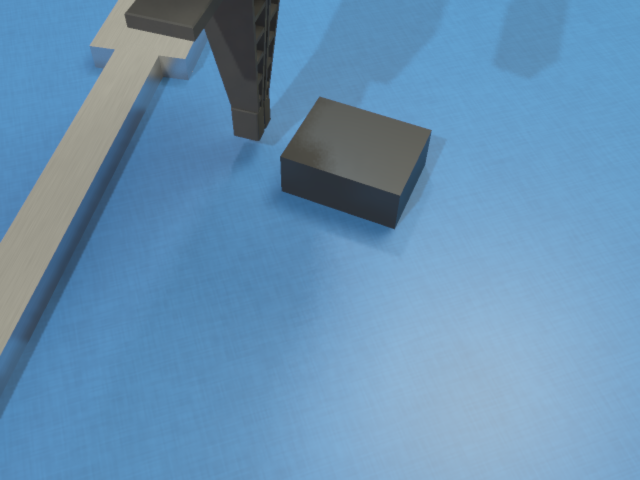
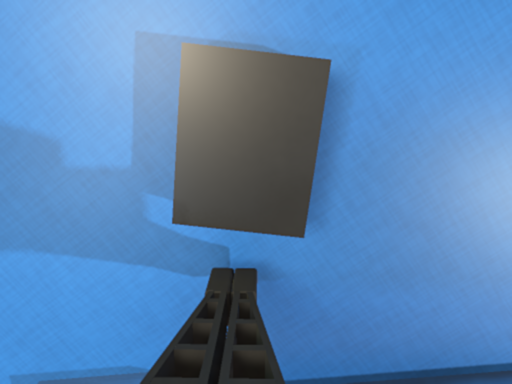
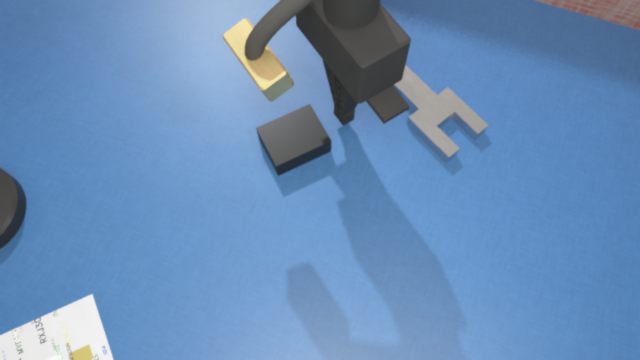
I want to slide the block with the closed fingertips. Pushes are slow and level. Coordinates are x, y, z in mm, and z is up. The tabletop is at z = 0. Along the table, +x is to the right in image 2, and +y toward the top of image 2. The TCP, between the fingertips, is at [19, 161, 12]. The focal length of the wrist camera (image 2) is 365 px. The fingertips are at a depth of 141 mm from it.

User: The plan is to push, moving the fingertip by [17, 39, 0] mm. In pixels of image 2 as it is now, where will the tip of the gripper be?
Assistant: [281, 185]

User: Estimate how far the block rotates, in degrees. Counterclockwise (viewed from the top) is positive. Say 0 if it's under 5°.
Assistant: 17
